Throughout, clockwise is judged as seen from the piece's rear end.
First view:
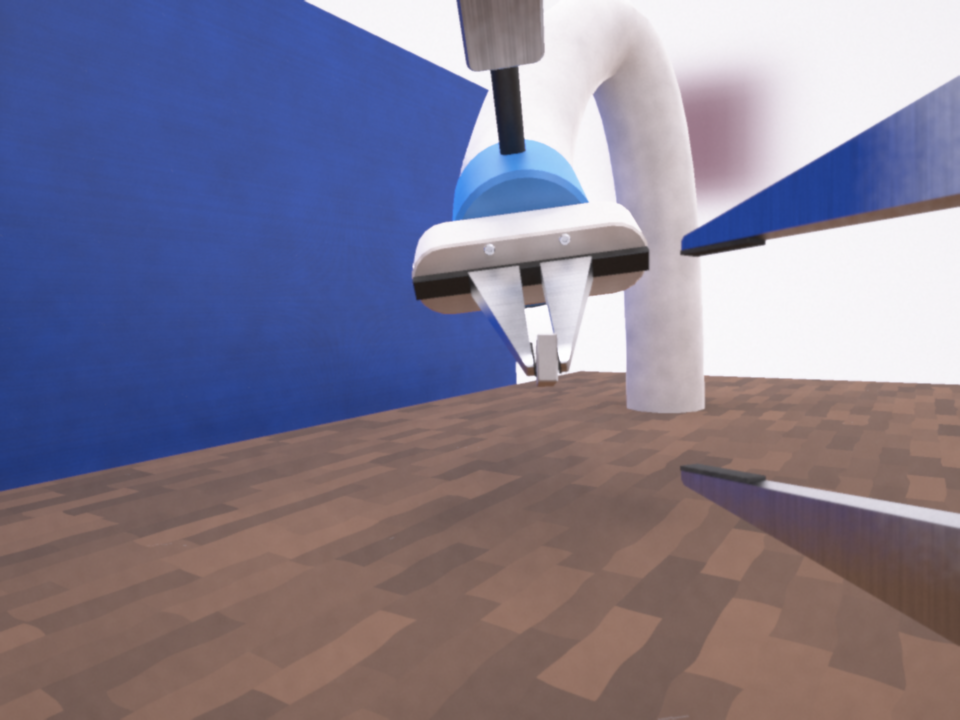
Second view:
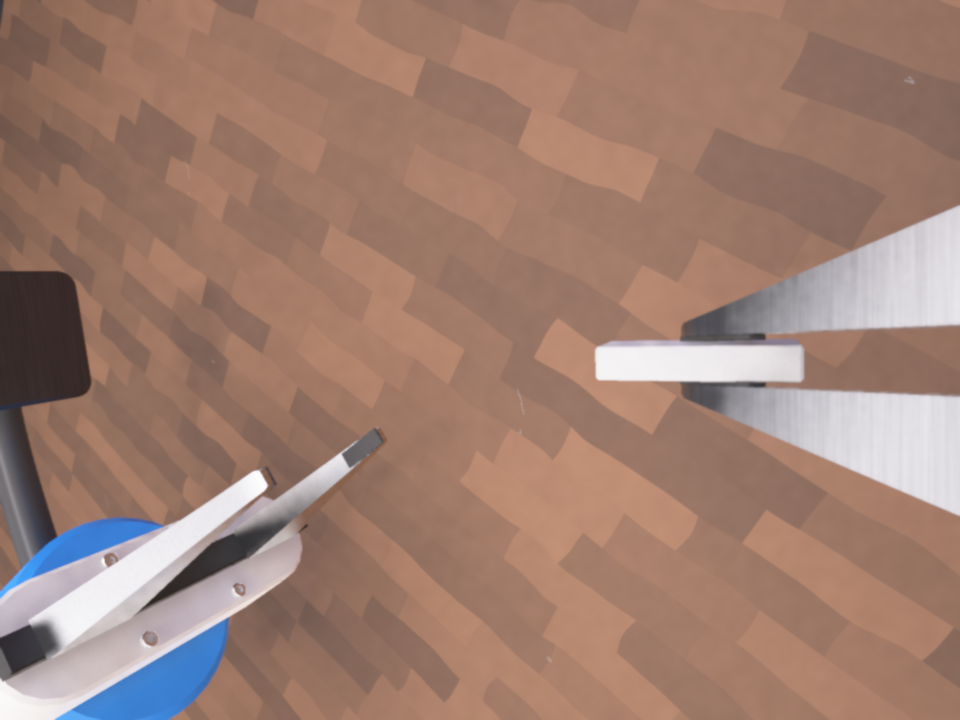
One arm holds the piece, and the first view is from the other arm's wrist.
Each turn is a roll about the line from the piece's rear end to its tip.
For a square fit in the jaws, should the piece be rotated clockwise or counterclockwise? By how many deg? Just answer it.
clockwise, 6°
